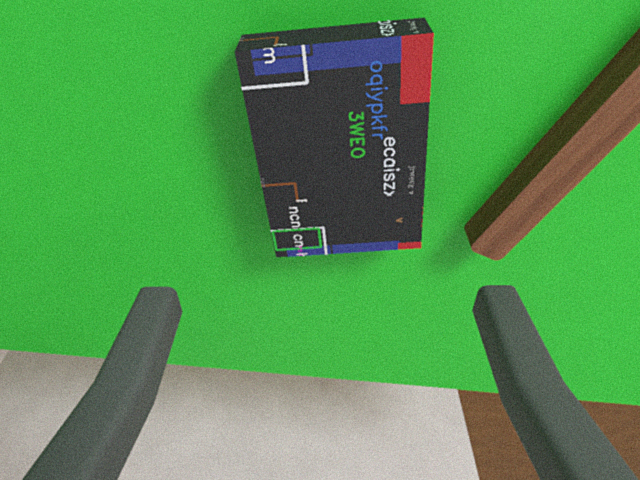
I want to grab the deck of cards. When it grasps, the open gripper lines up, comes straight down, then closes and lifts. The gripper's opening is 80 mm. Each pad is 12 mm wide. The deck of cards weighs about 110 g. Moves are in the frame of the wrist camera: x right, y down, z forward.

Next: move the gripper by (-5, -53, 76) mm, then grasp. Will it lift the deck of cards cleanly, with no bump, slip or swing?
No

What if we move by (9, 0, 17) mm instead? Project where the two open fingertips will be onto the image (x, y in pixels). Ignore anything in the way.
(226, 295) and (486, 294)
